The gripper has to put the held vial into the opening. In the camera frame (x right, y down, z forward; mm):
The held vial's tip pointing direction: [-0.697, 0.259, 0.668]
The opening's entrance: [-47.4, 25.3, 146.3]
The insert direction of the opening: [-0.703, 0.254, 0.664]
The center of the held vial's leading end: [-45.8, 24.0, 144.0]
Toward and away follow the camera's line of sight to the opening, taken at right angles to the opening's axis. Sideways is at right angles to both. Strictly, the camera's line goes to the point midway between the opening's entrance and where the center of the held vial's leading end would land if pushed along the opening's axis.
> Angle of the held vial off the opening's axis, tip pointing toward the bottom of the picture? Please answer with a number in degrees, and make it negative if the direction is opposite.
0
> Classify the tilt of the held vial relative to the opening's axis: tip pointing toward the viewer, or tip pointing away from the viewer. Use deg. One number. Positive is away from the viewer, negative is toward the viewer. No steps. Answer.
0
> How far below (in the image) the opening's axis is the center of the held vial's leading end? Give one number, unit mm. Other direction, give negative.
-0.7
